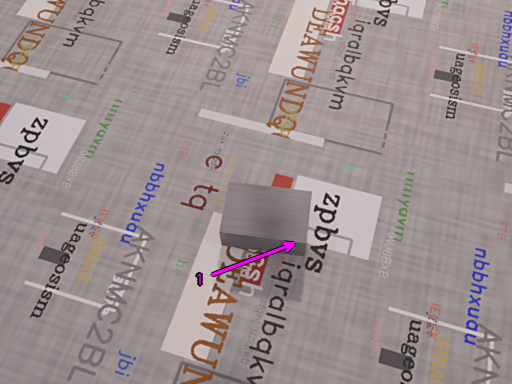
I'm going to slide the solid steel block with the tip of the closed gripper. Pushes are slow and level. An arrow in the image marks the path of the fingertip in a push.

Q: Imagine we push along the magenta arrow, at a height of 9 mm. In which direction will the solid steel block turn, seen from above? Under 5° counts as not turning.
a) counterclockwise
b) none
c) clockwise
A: a
